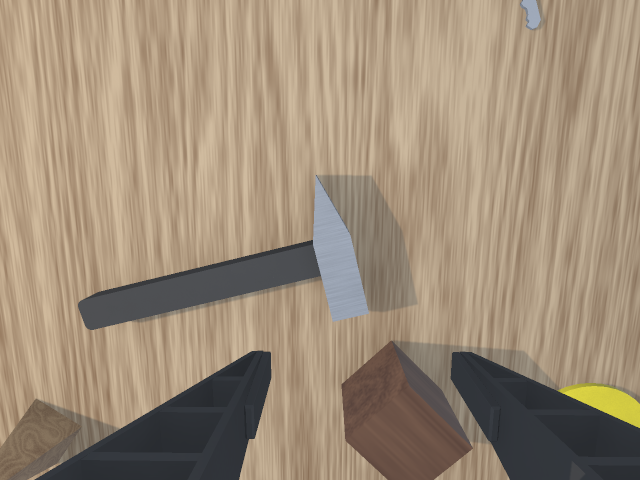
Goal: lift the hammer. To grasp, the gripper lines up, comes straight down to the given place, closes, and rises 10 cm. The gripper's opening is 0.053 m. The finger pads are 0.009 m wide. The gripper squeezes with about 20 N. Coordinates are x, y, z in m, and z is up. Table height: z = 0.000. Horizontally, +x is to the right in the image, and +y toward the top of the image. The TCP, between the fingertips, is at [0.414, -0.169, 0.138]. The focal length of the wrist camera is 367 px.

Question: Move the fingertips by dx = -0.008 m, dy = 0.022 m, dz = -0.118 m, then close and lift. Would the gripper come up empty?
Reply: No
